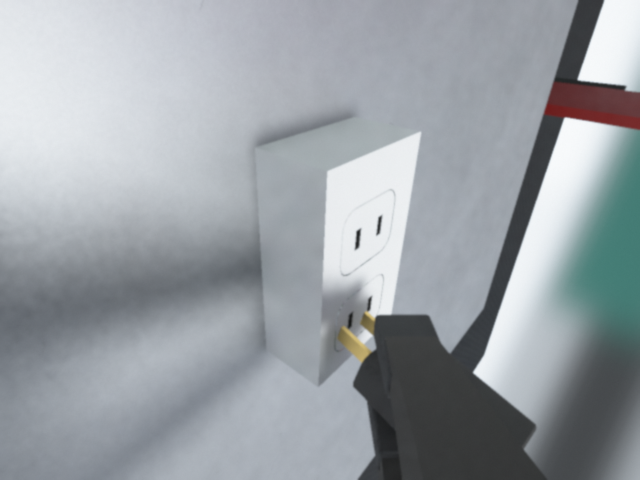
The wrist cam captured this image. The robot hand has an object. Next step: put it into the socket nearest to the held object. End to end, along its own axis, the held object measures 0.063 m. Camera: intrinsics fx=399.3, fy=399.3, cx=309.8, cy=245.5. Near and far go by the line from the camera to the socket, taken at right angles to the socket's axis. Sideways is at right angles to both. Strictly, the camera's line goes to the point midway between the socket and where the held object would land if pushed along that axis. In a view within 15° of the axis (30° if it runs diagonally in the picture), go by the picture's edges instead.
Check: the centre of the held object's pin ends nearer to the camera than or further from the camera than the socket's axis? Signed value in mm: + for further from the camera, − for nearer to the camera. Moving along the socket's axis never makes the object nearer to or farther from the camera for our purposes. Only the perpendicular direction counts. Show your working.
Tip at (351, 324), socket at (360, 312)
Gap along the axis ≈ 1.4 mm
Pushed straight in, it lands at (348, 322)
Its miss has a component of 5.4 px nearer to the camera
Scale that way ≈ 1.07 px/mm
Offset = 5.4 / 1.07 = 5.0 mm
Final answer: -5.0
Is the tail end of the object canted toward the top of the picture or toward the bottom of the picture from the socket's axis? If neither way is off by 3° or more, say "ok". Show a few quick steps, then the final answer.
Tip at (351, 324)
10 mm back along its center line: (371, 342)
If it were straight, that would be at (374, 337)
The difference has a component of 6.0 px toward the bottom of the picture
At about 2.85 px/mm, that's 6.0 / 2.85 = 2.1 mm
Its tail end leans asin(2.1 / 10) = 12° that way, so its tip points toward the top of the picture
Final answer: down
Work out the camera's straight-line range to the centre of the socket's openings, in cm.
15.5 cm
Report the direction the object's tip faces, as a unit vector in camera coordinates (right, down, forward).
[-0.66, -0.56, 0.50]
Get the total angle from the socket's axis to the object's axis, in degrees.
13°
